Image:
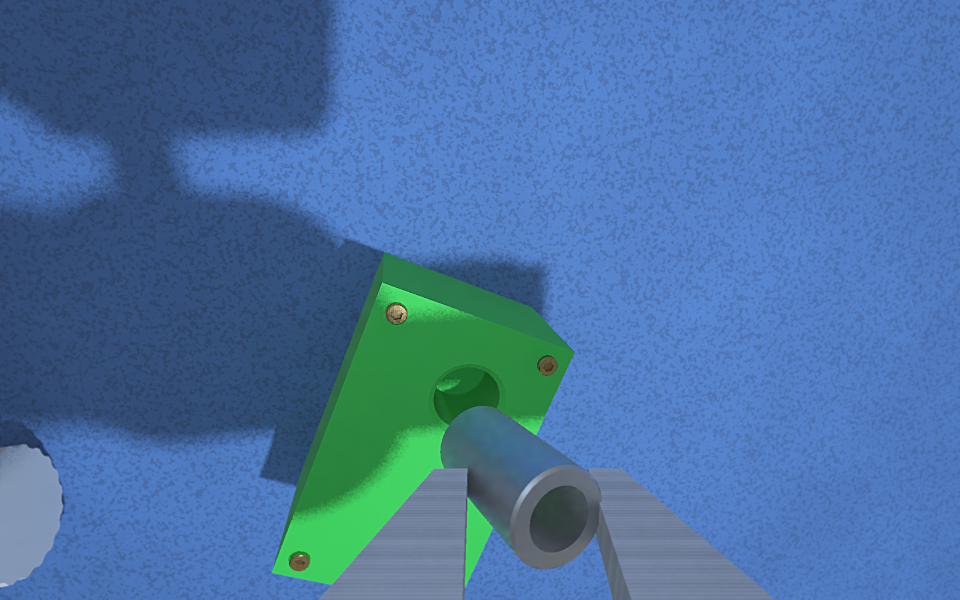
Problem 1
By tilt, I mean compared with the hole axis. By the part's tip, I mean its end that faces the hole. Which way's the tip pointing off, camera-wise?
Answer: Away from the camera.

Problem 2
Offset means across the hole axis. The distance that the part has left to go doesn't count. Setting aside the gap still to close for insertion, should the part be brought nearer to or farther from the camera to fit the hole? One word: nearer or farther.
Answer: farther

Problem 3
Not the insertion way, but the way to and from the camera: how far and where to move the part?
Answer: 2 mm farther from the camera

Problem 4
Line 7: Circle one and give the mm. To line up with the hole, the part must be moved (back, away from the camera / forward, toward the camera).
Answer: Back, away from the camera, 2 mm

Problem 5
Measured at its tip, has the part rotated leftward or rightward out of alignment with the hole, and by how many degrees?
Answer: Leftward, 16°

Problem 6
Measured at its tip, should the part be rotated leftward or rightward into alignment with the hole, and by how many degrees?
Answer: Rightward, 16°

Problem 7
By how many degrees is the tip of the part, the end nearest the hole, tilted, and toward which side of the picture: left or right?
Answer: 16° to the left

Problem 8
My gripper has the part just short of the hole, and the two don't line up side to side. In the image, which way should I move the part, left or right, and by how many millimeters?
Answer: Right, 1 mm

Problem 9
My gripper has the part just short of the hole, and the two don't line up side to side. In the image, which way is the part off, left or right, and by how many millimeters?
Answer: Left, 1 mm

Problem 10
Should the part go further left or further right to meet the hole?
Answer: right
